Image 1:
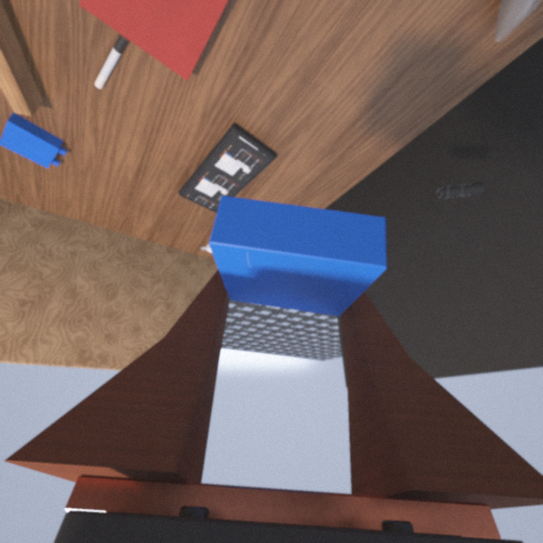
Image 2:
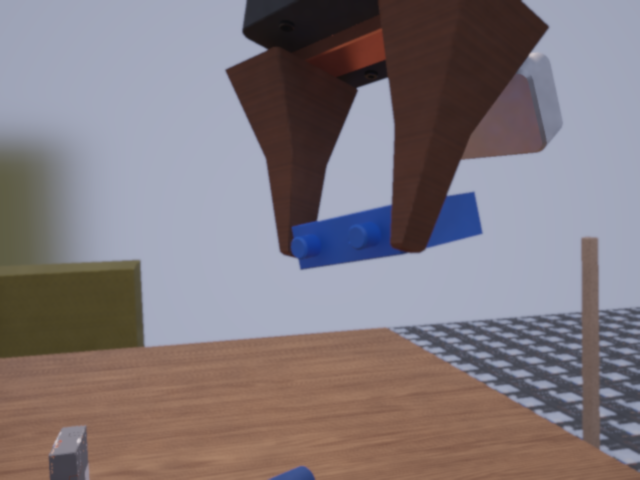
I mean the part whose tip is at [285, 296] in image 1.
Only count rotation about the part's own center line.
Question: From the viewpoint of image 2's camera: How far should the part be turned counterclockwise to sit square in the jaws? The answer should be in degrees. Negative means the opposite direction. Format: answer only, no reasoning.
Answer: -4
